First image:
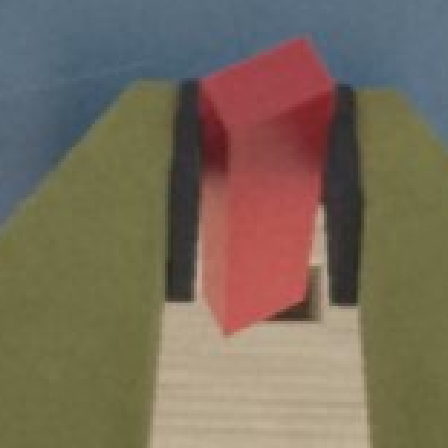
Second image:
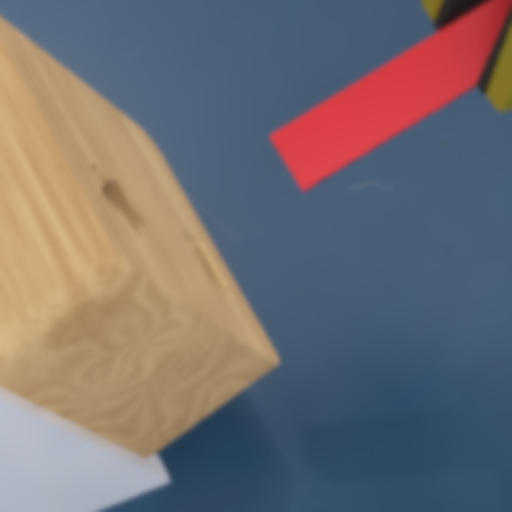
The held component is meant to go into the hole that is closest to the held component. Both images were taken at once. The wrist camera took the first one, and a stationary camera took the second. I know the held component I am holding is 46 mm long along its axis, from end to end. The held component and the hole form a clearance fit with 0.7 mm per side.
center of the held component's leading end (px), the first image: (253, 296)
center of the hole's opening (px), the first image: (275, 290)
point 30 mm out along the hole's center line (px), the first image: (285, 230)
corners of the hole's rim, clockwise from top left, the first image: (231, 261), (320, 263), (320, 320), (229, 318)
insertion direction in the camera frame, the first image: [-0.05, 0.47, 0.88]
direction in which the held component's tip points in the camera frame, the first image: [-0.05, 0.61, 0.79]
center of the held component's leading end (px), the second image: (286, 164)
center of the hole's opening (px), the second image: (206, 262)
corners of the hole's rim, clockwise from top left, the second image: (182, 229), (201, 243), (231, 295), (212, 282)
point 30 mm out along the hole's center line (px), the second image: (367, 143)
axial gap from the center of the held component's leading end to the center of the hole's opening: 18.8 mm
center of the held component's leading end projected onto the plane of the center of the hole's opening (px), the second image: (185, 239)
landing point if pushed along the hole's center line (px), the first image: (250, 328)

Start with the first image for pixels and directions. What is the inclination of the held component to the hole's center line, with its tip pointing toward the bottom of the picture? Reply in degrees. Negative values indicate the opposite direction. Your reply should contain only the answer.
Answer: 10

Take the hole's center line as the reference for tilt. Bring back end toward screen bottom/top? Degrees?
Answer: Toward screen bottom, 10°

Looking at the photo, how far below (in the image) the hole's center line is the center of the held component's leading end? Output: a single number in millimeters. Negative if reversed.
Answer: 4.3

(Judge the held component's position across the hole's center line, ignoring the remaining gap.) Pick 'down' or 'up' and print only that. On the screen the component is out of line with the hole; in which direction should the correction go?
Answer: up

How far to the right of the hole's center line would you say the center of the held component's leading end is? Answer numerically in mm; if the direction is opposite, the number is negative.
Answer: -2.9

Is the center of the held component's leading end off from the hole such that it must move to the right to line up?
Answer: yes

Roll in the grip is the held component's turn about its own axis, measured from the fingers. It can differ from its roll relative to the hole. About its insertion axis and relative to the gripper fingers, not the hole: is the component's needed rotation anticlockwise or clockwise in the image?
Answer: clockwise

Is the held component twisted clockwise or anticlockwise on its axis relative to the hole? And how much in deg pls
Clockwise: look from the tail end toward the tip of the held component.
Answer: anticlockwise, 28 degrees

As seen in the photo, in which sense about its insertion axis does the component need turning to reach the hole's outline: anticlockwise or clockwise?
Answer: clockwise

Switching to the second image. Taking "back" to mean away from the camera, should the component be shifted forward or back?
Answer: back

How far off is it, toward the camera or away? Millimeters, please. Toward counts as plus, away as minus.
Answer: +2.2 mm

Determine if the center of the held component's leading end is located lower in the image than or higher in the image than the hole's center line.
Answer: higher

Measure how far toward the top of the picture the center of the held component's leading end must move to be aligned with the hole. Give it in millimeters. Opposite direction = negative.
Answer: -4.7
